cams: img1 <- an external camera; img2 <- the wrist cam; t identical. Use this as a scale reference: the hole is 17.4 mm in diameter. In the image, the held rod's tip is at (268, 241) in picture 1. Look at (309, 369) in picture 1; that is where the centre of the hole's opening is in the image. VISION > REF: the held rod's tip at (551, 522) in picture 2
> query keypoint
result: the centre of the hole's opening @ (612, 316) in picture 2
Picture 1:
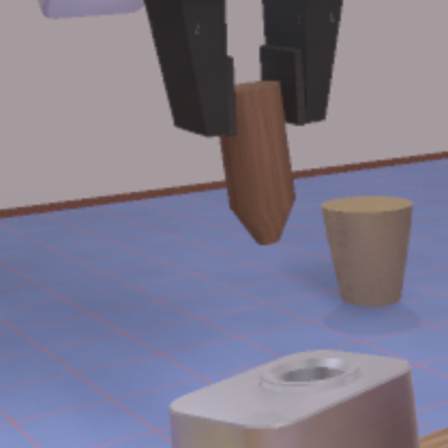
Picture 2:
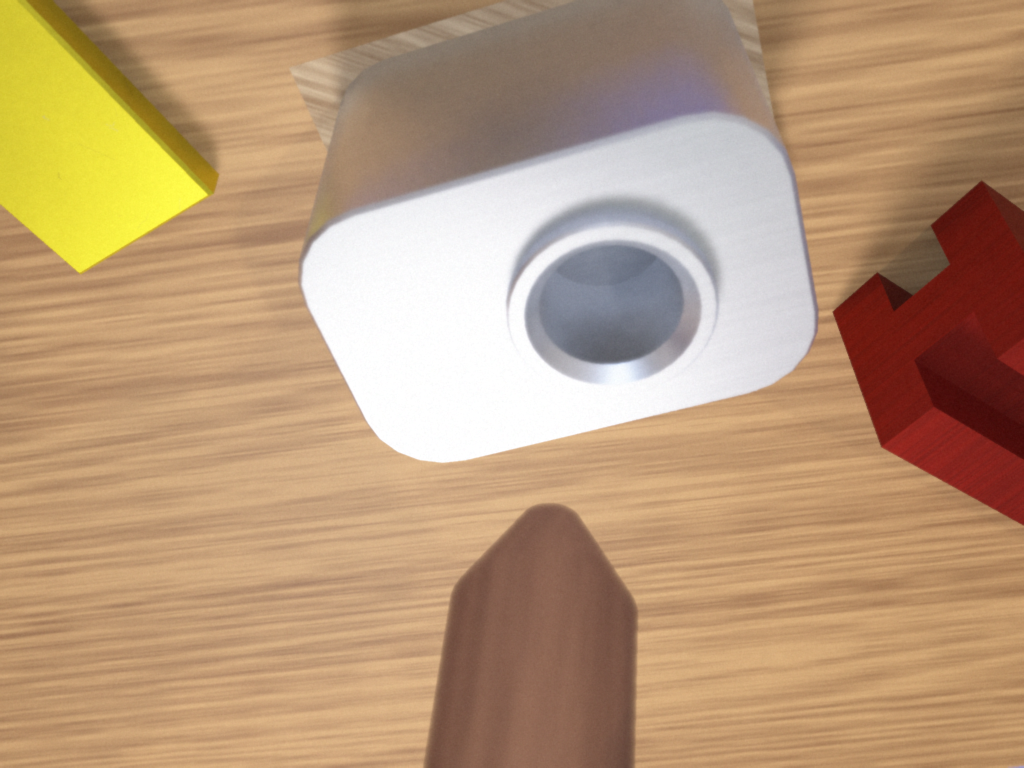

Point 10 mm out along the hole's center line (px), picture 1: (305, 329)
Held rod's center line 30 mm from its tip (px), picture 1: (251, 124)
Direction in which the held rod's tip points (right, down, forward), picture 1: [0.14, 0.99, 0.05]
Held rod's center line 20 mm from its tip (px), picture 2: (534, 710)
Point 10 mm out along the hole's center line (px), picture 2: (618, 367)
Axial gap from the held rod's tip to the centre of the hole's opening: 33.5 mm
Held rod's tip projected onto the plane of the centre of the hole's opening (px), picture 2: (543, 320)
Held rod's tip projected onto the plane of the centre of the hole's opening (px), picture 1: (283, 377)
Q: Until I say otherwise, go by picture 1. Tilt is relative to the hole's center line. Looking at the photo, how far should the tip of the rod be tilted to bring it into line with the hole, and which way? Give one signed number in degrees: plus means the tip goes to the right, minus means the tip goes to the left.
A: -1.8°
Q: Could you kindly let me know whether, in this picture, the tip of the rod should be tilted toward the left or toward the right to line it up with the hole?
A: The tip should be tilted toward the left.
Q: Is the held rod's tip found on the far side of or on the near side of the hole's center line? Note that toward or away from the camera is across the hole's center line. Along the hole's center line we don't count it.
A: Near side
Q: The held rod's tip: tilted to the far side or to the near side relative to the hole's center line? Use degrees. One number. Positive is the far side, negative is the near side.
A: 8.2
